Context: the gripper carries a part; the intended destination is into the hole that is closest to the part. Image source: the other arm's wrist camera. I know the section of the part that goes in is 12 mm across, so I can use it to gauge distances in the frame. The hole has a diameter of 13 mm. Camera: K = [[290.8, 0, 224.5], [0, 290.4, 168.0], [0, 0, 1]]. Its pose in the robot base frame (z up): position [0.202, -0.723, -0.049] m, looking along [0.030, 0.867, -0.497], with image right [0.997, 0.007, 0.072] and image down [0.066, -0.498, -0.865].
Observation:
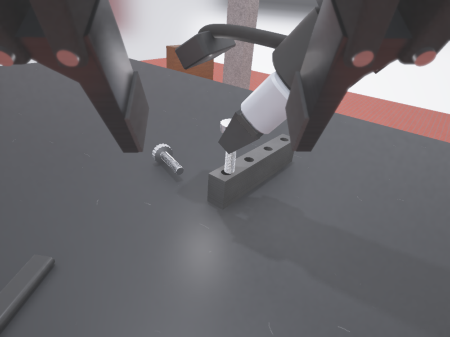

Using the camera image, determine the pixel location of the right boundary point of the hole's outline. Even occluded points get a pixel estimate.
[231, 172]
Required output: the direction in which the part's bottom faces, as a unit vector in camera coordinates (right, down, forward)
[-0.07, 0.86, 0.50]
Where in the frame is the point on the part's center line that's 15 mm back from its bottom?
[230, 160]
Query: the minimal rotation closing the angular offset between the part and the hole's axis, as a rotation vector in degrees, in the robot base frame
[0, 0, 0]
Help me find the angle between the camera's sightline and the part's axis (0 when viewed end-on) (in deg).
60
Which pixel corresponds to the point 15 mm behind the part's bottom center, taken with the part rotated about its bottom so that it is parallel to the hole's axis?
[230, 160]
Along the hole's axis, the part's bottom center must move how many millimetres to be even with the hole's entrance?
0 mm
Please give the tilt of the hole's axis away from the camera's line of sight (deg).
59
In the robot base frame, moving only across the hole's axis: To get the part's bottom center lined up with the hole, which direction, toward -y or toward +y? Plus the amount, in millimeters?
Can't tell exactly from this view: probably between 9 mm -y and 2 mm +y. I'd look again from closer, or from another side.
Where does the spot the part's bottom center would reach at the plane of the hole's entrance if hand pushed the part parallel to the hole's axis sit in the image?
[229, 171]
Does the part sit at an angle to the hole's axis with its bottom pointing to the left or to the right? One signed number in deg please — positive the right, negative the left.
0
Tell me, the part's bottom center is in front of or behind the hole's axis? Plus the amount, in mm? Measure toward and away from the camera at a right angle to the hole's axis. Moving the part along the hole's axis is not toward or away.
Can't tell exactly from this view: somewhere between 3 mm in front and 7 mm behind. A closer look or another angle would help.
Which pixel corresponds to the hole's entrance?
[226, 172]
